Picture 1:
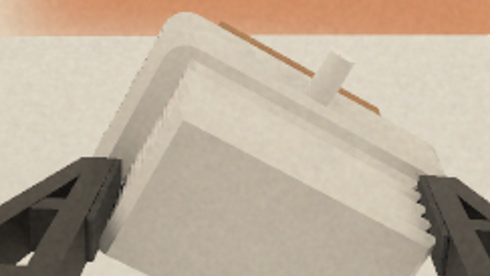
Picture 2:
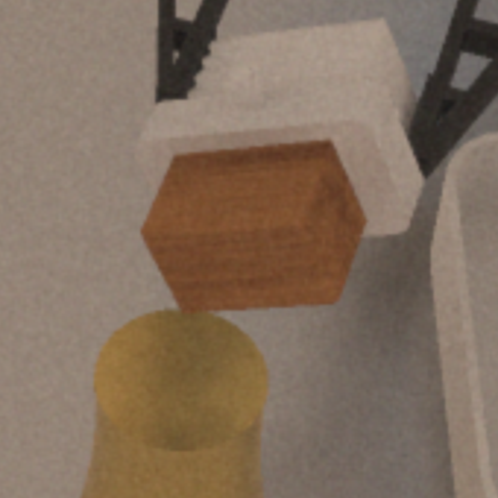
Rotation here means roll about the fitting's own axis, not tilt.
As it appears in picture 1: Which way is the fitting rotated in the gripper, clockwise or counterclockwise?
Clockwise
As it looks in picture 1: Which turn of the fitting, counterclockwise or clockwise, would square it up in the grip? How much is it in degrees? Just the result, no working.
26.2° counterclockwise
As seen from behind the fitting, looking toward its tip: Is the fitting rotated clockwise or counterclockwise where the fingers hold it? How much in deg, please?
26.2° clockwise
